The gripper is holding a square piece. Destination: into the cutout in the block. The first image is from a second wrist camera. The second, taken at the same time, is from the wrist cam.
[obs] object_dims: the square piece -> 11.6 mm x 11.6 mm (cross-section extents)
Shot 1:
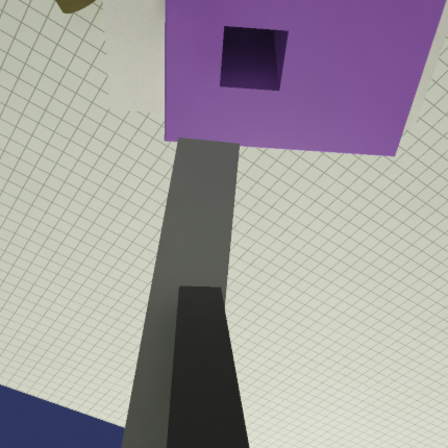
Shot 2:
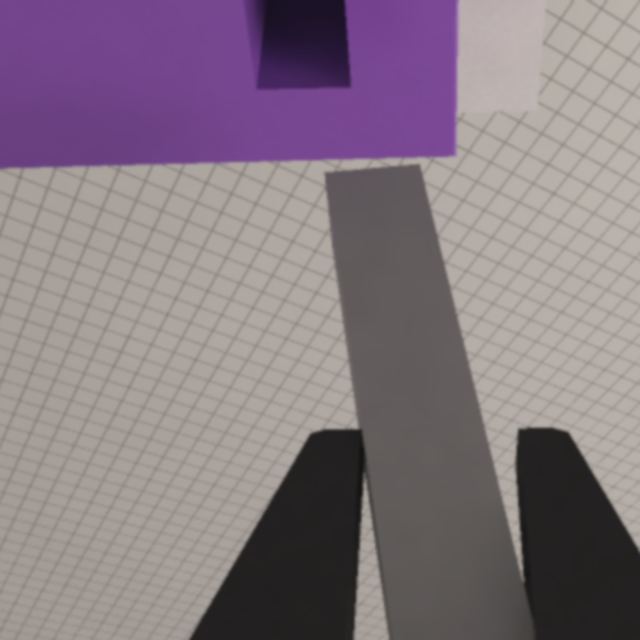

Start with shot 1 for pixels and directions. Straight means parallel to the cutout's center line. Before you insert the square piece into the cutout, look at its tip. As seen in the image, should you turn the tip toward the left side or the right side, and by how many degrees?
The left side, 4 degrees
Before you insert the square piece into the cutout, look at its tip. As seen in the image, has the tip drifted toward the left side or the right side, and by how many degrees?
The right side, 4 degrees
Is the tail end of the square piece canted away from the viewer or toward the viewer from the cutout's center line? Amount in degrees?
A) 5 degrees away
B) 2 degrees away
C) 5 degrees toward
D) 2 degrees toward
A
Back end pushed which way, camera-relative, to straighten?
Toward the camera.
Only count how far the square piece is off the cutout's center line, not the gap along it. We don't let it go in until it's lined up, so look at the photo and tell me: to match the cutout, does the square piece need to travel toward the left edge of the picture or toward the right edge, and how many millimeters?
Toward the right edge, 9.2 mm
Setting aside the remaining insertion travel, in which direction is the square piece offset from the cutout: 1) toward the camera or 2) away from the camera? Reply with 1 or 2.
2
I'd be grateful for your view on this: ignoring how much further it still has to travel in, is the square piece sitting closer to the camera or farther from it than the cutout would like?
farther
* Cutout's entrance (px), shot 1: (252, 59)
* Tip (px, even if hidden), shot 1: (207, 162)
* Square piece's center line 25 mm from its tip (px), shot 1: (194, 259)
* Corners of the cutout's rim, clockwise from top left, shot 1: (224, 25), (288, 30), (279, 90), (219, 86)
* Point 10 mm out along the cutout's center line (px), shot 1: (254, 83)
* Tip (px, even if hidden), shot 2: (374, 203)
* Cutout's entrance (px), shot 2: (299, 44)
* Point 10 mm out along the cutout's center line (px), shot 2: (296, 82)
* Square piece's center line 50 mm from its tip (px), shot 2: (439, 542)
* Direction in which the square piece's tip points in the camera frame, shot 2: [-0.19, -0.76, 0.62]
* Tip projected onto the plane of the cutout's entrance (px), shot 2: (370, 98)
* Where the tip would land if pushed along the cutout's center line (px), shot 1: (210, 97)
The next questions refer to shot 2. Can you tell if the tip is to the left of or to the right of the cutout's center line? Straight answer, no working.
Right
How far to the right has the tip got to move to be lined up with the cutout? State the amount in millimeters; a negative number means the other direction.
-9.9
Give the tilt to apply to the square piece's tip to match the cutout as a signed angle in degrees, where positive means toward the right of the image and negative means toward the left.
+6°
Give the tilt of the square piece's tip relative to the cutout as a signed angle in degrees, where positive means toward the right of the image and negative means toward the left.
-6°
